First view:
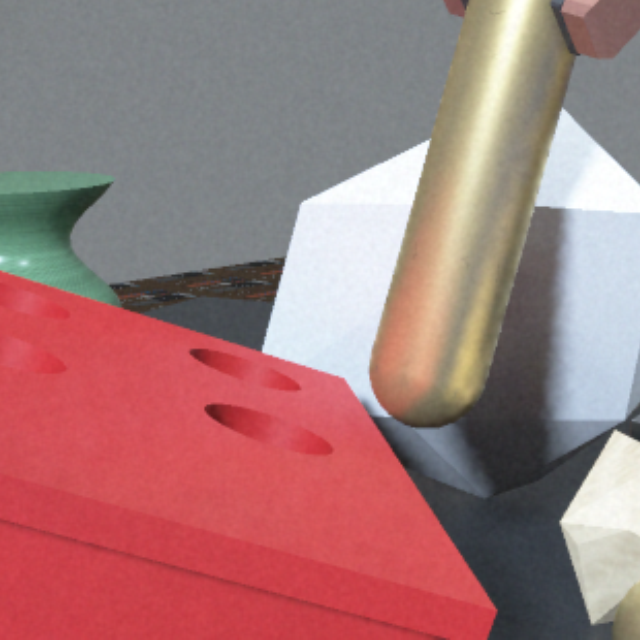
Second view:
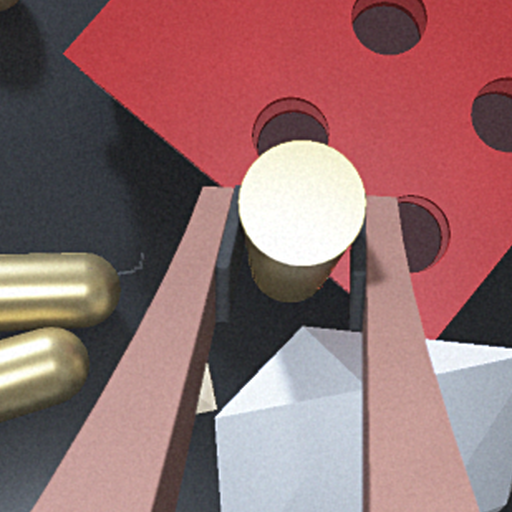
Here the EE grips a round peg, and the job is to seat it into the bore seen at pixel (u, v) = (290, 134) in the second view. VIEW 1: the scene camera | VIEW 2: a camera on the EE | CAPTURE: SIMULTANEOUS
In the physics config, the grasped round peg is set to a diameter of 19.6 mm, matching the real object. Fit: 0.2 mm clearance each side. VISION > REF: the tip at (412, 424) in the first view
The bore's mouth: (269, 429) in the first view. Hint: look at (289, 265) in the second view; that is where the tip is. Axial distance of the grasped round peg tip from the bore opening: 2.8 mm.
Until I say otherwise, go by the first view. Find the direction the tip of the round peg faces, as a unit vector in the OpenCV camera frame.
[-0.27, 0.96, -0.02]
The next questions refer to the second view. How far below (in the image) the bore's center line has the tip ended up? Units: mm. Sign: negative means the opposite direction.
34
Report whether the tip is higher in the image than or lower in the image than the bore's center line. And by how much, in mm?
Lower, 34 mm
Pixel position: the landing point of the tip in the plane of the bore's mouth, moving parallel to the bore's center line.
(289, 266)
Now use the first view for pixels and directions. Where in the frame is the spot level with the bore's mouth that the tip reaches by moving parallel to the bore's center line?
(406, 440)
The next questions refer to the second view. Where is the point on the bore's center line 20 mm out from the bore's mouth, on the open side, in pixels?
(288, 122)
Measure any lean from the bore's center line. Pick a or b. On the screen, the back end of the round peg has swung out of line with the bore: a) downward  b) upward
b
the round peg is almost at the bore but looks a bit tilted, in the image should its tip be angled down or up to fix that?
its tip should be angled up.
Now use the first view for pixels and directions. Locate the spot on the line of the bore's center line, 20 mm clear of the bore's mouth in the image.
(317, 300)
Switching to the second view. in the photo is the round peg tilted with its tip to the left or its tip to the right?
left
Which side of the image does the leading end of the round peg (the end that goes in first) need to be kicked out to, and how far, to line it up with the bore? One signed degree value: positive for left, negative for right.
-3°
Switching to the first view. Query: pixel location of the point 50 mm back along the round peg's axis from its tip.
(493, 132)
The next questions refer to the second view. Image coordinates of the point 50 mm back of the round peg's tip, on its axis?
(294, 242)
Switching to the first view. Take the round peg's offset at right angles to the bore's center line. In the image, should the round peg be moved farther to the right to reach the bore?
No
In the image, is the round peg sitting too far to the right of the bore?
Yes
